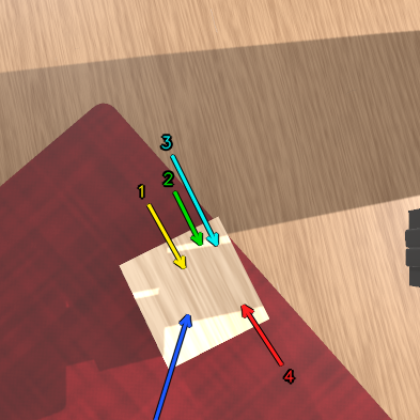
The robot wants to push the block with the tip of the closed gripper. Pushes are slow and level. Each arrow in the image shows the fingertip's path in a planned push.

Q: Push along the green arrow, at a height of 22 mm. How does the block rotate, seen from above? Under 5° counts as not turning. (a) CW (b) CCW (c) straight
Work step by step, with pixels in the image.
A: The push goes from [175, 192] to [200, 243].
In the image, it goes mostly down.
The center of mass is at [194, 289].
The push's line passes right of the center of mass.
Pushing down, right of the center of mass, turns it clockwise.
Answer: a
